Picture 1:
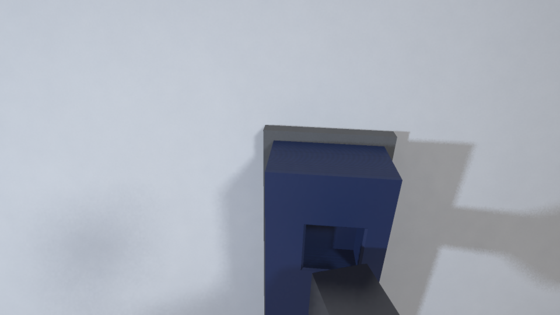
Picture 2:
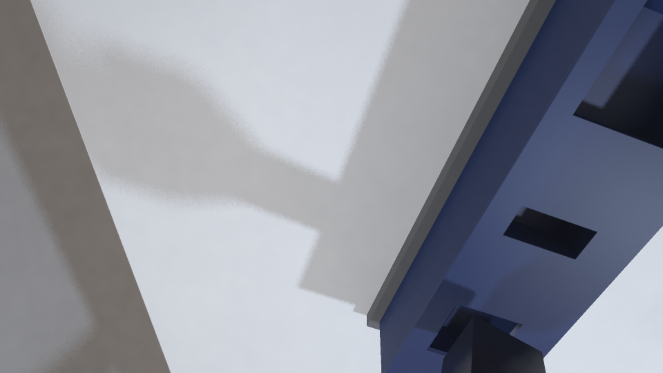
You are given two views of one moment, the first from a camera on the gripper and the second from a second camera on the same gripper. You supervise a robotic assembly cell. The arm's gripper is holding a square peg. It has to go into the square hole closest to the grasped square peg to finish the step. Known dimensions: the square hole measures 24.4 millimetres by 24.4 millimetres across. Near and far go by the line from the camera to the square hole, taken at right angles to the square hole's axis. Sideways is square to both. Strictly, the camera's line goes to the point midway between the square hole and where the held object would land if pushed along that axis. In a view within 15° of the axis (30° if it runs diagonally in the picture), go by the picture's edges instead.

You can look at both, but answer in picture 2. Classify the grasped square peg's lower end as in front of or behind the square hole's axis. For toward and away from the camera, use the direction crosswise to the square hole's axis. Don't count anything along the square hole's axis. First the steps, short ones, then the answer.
Picture 2: tip at (489, 353), square hole at (472, 337)
Picture 1: tip at (335, 286), square hole at (332, 250)
Let g be the gap along the axis, d the offset away from picture 2's camera, and s the offset to the right in picture 2
s ≈ 3.9 mm
In picture 2 it looks 5.6 mm out along the axis: 0.76 g + 0.64 d - 0.01 s = 5.6
In picture 1 it looks 14.0 mm out along the axis: 0.68 g - 0.62 d + 0.38 s = 14.0
Solving: g = 12.7 mm, d = -6.3 mm
=> In front

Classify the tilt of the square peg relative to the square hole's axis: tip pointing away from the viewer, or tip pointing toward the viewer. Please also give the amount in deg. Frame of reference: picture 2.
12 degrees away

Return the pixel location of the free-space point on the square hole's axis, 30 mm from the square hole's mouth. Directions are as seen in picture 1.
(338, 312)

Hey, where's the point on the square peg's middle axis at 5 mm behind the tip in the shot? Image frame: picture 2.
(489, 364)

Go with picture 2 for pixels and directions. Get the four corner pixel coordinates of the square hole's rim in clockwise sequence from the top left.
(458, 306), (518, 325), (486, 366), (429, 349)

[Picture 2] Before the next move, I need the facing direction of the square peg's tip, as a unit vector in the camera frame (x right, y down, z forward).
[0.36, -0.31, 0.88]

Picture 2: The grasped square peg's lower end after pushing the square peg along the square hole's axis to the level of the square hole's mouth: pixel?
(479, 324)

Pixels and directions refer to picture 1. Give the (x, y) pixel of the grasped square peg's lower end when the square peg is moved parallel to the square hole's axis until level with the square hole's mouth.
(333, 263)

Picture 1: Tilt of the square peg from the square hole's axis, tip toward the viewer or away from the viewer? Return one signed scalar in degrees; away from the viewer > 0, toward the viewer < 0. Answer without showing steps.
-3
